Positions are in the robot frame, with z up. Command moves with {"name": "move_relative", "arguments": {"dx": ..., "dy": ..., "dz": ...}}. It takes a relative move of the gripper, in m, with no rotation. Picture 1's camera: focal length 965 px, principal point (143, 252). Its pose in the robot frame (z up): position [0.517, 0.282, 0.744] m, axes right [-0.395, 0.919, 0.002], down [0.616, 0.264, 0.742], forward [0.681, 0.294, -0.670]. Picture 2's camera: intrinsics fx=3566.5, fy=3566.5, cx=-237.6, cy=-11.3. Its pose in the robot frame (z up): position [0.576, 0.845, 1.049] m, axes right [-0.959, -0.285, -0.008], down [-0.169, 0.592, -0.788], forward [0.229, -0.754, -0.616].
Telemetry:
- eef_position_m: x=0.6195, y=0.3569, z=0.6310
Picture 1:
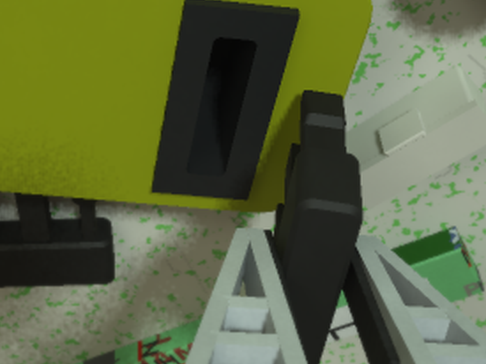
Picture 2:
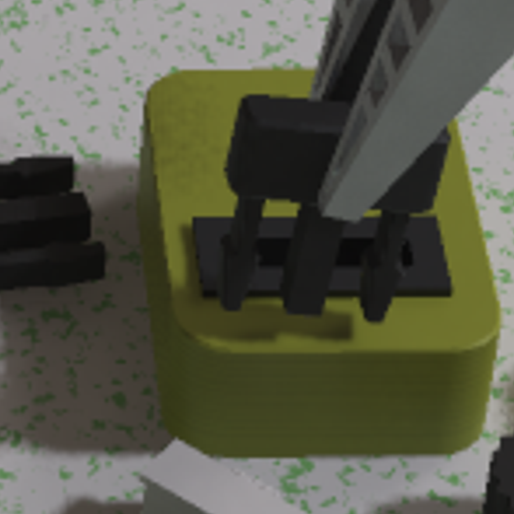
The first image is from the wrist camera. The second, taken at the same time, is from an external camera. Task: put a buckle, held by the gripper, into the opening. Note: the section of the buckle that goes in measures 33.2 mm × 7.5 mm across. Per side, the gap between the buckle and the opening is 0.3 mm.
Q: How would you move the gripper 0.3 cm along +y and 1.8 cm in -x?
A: {"name": "move_relative", "arguments": {"dx": -0.0180, "dy": 0.0030, "dz": 0.0000}}

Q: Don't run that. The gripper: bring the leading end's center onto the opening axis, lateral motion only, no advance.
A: {"name": "move_relative", "arguments": {"dx": -0.0011, "dy": -0.0195, "dz": 0.0000}}
